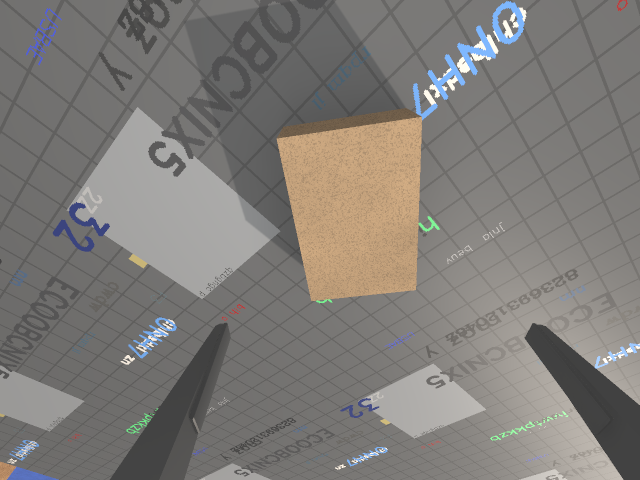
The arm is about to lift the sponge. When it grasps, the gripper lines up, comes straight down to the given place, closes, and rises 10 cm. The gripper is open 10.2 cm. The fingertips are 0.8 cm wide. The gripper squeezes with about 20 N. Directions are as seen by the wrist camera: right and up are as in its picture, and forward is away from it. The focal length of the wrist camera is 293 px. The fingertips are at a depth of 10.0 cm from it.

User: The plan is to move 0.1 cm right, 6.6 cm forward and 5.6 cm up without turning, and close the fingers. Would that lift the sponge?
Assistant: Yes.
